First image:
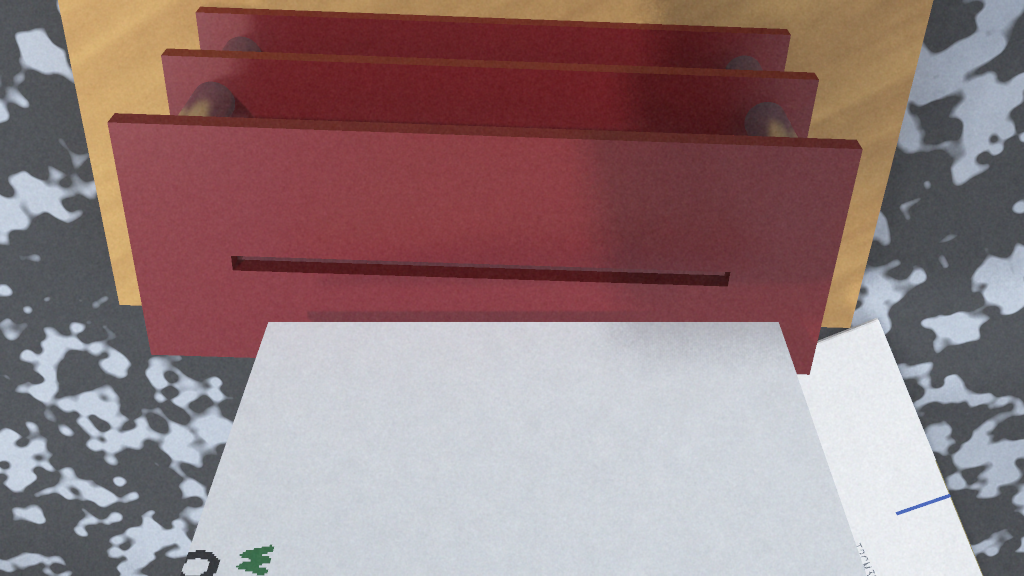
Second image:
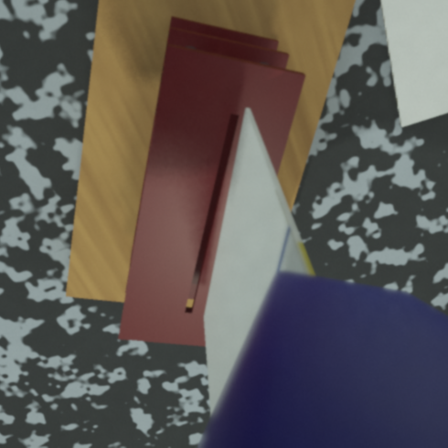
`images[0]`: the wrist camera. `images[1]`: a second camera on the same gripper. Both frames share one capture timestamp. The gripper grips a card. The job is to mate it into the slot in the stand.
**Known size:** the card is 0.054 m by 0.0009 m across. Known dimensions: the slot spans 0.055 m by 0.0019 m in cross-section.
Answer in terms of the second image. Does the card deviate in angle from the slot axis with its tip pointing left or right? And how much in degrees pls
0.6 deg left
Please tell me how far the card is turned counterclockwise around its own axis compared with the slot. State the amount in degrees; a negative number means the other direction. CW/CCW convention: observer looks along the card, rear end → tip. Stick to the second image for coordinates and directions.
2.3
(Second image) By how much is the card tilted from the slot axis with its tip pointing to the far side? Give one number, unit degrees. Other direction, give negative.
-0.3
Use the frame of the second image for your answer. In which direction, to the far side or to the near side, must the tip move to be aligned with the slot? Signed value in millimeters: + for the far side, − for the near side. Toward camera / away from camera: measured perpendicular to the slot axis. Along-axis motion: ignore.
4
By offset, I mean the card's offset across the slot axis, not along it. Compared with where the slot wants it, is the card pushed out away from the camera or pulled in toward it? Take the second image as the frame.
Pulled in
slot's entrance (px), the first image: (481, 271)
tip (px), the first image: (523, 324)
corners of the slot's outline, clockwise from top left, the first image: (235, 255), (726, 272), (723, 286), (237, 270)
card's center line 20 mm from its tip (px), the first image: (523, 452)
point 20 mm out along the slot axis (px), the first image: (475, 383)
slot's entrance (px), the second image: (209, 222)
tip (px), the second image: (224, 222)
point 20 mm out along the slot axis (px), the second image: (214, 273)
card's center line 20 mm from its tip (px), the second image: (233, 277)
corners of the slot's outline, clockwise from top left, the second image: (230, 115), (238, 117), (192, 311), (185, 311)
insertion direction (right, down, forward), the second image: [-0.14, -0.44, 0.89]
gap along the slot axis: 7 mm
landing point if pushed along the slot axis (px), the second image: (222, 206)
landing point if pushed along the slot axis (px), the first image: (523, 288)
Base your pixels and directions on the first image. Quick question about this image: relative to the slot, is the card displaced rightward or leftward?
It's displaced rightward.
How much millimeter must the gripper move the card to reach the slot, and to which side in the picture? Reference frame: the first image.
5 mm to the left
